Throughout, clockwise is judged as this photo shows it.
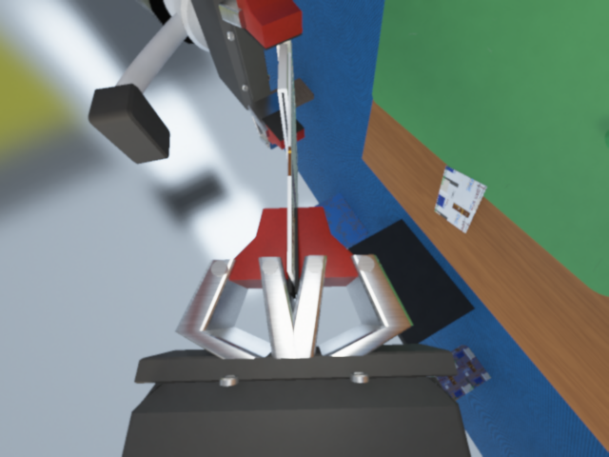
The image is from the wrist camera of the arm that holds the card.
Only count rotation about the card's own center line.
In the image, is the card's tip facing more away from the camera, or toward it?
Away
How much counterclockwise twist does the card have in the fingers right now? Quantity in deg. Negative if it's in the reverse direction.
0
